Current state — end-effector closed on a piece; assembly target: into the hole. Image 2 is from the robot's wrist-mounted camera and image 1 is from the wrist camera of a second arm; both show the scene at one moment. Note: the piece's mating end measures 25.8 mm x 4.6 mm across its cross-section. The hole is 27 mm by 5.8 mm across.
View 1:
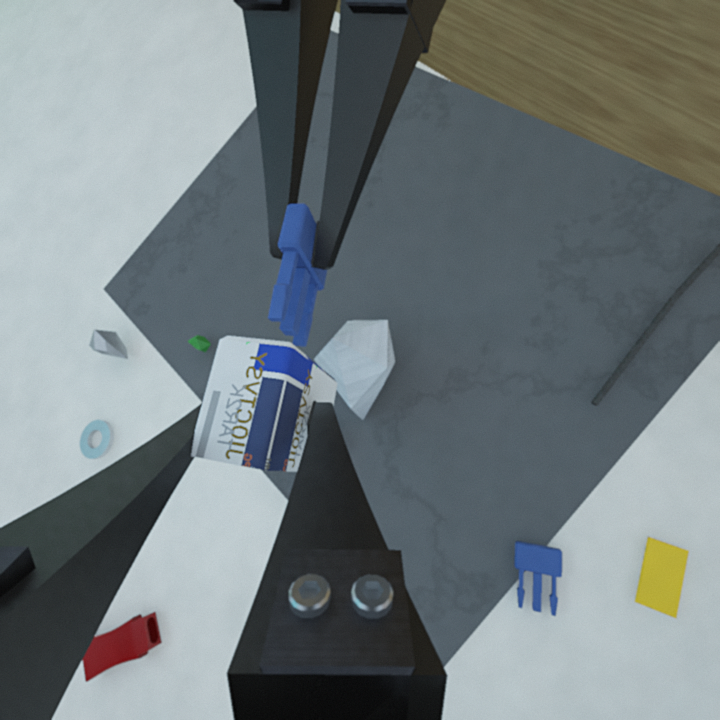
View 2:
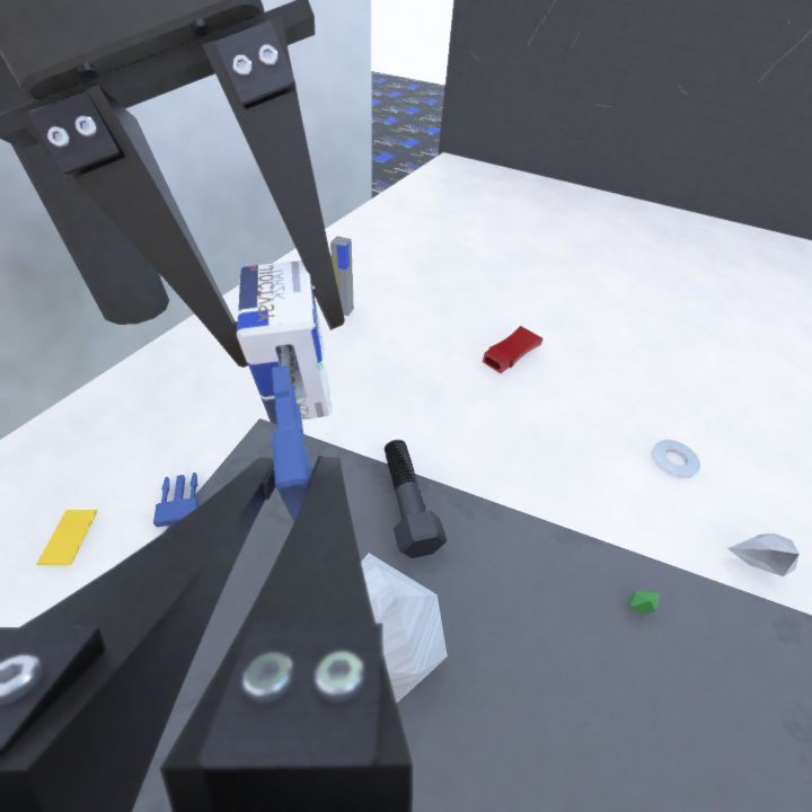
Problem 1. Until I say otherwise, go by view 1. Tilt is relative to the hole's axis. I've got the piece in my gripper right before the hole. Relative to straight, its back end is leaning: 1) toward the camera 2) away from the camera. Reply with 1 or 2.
2
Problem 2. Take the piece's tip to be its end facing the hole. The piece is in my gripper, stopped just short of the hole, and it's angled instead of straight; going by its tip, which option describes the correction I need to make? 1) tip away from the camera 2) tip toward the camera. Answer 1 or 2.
1
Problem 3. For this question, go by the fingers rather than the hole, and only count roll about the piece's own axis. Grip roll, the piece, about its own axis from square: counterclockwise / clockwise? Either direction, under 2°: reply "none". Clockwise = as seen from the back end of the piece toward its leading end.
none
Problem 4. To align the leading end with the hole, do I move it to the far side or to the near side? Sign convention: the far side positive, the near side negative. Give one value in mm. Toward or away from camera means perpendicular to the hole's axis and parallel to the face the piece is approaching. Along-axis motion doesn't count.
2.1
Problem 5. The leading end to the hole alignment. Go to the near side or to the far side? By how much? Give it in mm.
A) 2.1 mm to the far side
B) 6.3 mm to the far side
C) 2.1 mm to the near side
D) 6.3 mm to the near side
A
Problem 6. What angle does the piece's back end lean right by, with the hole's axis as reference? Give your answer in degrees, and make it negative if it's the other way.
0
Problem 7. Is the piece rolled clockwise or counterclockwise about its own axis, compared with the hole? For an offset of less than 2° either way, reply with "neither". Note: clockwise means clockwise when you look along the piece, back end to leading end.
neither
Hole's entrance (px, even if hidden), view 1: (280, 357)
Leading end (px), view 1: (288, 333)
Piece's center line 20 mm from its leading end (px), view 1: (299, 281)
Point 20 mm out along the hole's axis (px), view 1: (293, 301)
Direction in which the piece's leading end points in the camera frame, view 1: [-0.14, 0.94, -0.33]
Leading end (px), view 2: (286, 389)
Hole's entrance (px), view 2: (292, 374)
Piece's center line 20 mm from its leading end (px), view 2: (293, 441)
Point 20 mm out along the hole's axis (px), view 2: (294, 420)
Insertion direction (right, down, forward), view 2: [-0.20, -0.76, 0.62]
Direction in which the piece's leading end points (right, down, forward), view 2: [-0.24, -0.79, 0.56]
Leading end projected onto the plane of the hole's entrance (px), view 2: (286, 371)
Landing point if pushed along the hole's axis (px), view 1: (283, 356)
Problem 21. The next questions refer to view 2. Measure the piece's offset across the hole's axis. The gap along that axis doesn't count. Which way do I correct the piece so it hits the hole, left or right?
right
